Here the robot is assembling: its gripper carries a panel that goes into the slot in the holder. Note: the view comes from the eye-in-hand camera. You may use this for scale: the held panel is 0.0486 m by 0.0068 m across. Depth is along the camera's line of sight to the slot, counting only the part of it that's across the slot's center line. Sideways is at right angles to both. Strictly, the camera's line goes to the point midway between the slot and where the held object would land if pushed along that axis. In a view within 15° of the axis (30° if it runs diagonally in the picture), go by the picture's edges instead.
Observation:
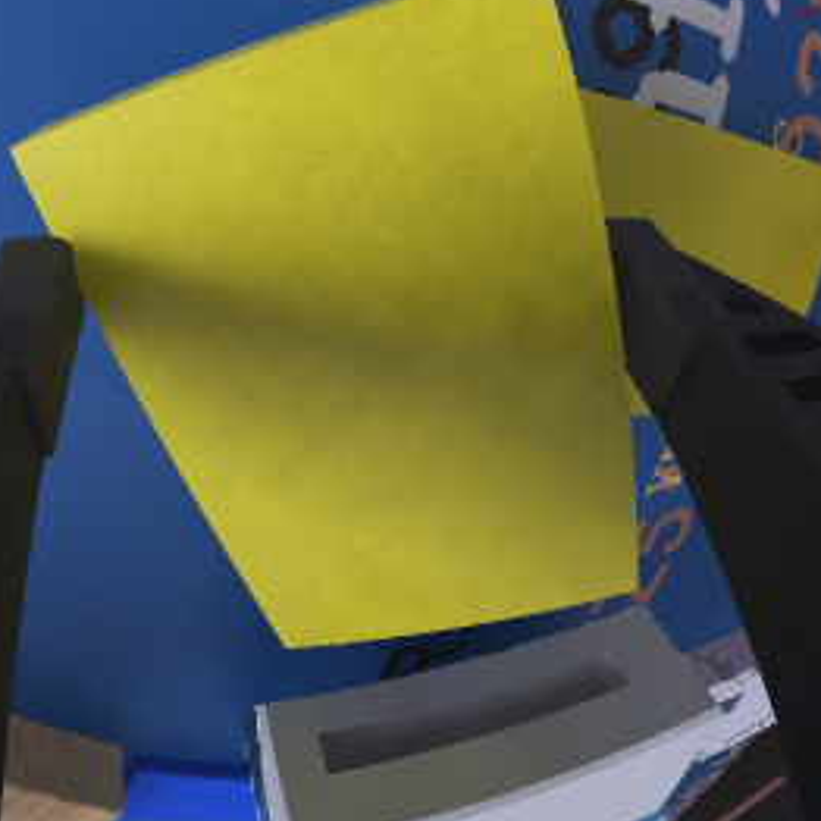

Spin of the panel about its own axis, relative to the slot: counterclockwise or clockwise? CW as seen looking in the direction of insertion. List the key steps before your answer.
Across its leading end, its midline runs from (289, 630) to (633, 571)
Matched to the slot, that would run from (291, 676) to (611, 529)
So it's rolled about 20° clockwise
Final answer: clockwise

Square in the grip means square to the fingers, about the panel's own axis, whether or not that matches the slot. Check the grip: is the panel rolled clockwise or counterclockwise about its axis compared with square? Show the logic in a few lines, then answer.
Across its leading end, its midline runs from (289, 630) to (633, 571)
Square in the fingers, that would run from (288, 660) to (621, 542)
So it's rolled about 13° clockwise
Final answer: clockwise

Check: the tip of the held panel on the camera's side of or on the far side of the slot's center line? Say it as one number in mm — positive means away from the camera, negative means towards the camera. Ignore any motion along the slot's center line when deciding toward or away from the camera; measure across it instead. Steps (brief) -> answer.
Leading end at (457, 608), slot at (482, 714)
Gap along the axis ≈ 20.4 mm
Pushed straight in, it lands at (441, 693)
Its miss has a component of 14.8 px away from the camera
Scale that way ≈ 5.18 px/mm
Offset = 14.8 / 5.18 = 2.9 mm
Final answer: 2.9

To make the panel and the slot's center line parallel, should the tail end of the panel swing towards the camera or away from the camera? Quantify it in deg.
9° away
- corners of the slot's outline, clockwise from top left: (316, 734), (608, 652), (629, 684), (327, 774)
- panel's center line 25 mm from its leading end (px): (417, 483)
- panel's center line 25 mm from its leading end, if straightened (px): (478, 463)
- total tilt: 18°
